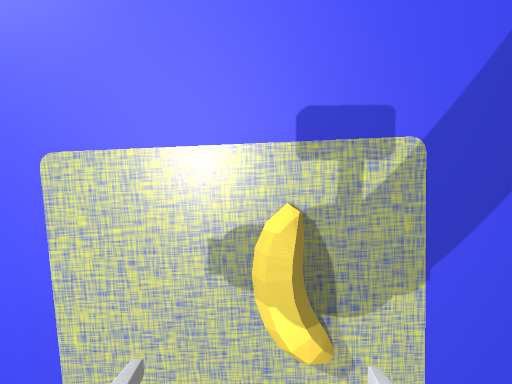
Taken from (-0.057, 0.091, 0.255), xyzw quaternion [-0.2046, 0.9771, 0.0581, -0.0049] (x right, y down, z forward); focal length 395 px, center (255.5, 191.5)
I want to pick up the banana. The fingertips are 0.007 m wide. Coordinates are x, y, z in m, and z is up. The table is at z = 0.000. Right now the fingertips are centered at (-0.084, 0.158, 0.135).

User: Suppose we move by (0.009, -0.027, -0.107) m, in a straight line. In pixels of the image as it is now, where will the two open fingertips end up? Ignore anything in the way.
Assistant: (200, 220) and (324, 223)

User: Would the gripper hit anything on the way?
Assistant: No

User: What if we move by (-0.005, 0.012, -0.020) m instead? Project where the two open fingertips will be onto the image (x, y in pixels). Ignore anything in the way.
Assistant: (159, 369) and (351, 376)

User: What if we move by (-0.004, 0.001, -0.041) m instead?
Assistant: (181, 318) and (350, 323)
